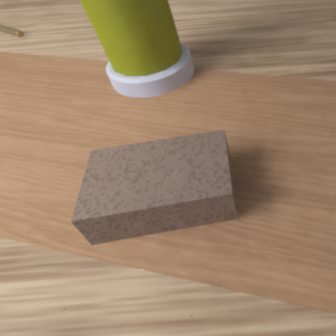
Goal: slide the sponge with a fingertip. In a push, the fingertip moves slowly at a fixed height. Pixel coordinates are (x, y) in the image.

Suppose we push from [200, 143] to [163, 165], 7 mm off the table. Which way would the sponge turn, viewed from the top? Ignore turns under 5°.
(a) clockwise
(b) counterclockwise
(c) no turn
b
